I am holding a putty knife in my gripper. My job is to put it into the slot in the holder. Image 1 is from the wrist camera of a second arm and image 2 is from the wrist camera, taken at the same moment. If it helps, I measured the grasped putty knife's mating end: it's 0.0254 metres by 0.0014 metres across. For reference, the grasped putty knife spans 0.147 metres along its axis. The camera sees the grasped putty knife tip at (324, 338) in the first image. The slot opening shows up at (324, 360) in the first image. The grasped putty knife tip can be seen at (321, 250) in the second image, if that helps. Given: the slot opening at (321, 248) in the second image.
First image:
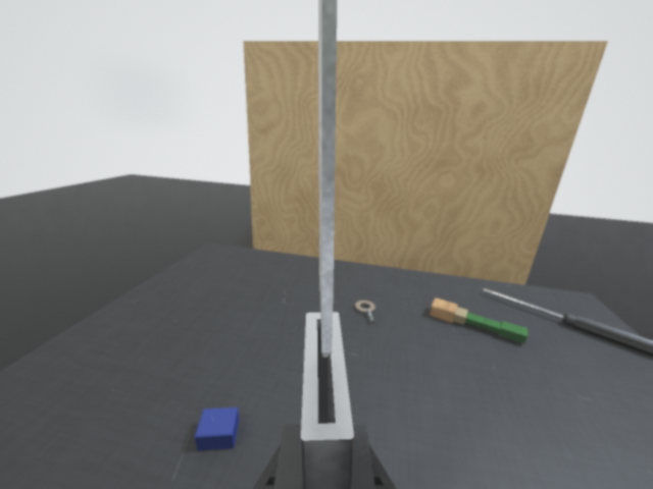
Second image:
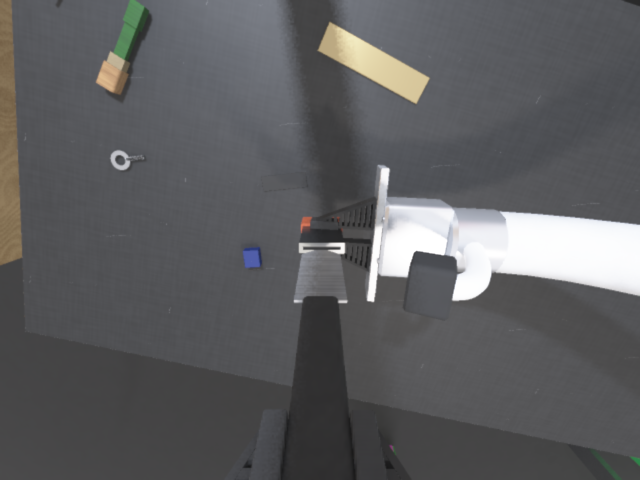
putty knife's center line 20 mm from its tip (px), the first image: (324, 241)
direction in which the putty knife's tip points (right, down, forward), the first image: [0.00, 0.93, 0.37]
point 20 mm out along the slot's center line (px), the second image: (321, 259)
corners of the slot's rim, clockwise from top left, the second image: (302, 246), (340, 246), (340, 250), (302, 249)
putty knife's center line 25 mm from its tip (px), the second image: (320, 265)
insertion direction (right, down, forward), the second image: [0.01, -0.34, 0.94]
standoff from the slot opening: 4.8 mm
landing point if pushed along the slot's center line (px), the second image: (321, 248)
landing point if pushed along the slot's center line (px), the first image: (324, 358)

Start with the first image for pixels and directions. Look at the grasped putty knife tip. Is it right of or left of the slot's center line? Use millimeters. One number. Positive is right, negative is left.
0.0

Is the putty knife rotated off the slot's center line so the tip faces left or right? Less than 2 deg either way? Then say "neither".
neither

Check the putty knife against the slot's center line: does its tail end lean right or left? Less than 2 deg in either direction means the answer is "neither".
neither

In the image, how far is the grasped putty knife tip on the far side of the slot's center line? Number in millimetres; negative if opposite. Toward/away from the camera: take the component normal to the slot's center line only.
0.4

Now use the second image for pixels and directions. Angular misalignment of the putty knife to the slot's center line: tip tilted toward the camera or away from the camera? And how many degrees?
0 deg

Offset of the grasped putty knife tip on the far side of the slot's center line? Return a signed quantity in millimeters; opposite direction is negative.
0.0

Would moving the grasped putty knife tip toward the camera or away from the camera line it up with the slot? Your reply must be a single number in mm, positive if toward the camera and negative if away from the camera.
0.0
